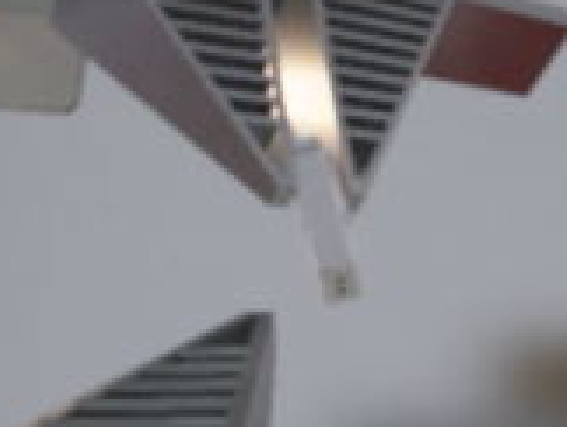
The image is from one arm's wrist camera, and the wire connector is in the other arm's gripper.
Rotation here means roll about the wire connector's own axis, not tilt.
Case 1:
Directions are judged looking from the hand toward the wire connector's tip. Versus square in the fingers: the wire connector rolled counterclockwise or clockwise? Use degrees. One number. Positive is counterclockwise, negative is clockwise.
-29

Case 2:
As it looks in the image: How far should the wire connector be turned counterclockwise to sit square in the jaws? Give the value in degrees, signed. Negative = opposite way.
-29
